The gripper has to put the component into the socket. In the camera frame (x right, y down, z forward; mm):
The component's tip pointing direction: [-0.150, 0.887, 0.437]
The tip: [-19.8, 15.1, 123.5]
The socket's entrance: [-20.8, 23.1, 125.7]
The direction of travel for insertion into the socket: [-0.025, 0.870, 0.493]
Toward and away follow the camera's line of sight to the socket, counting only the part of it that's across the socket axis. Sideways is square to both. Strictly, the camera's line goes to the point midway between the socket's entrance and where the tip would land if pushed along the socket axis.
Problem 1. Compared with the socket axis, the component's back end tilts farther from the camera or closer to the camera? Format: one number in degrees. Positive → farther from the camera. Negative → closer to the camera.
2
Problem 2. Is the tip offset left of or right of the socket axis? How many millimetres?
right, 1.1 mm
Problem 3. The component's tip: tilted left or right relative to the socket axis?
left
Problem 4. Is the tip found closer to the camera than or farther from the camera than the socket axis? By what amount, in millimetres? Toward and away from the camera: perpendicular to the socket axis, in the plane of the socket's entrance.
farther, 1.9 mm
